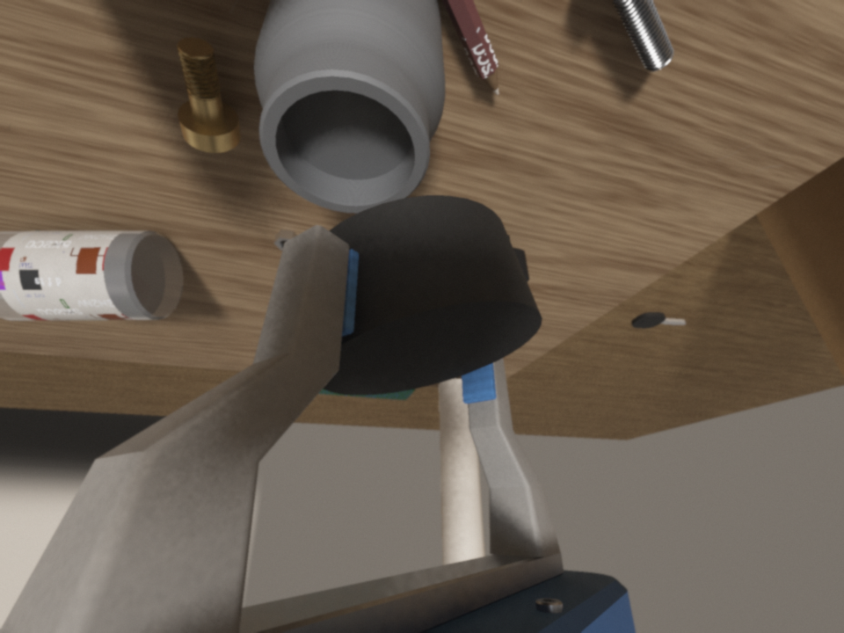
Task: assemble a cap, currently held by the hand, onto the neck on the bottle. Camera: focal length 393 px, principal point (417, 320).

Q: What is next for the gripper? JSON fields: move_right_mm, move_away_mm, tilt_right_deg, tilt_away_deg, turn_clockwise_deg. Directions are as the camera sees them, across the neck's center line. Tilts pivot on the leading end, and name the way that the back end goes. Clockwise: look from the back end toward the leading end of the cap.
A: {"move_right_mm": -17.7, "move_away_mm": -0.9, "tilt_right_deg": -14, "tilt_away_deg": -2, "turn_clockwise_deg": 0}

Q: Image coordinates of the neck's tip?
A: (346, 156)

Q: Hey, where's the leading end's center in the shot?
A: (405, 268)

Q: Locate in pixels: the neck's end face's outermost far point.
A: (348, 212)

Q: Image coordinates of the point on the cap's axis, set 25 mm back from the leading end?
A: (430, 357)

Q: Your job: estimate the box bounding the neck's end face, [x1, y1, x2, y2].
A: [263, 76, 426, 212]

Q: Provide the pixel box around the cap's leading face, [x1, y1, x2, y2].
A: [299, 194, 504, 316]

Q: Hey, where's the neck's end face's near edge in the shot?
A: (344, 77)

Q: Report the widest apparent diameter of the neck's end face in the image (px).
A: 167 px

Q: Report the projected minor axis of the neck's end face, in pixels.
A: 131 px

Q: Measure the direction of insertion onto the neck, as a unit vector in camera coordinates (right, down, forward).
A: [-0.01, -0.89, 0.46]

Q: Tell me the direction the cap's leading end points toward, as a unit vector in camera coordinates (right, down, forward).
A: [-0.24, -0.89, 0.39]

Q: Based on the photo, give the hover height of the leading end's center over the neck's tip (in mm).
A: 38.2 mm

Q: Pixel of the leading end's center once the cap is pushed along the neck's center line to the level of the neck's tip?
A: (405, 165)

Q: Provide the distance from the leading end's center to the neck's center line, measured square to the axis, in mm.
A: 17.7 mm

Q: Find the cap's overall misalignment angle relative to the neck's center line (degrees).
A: 14°
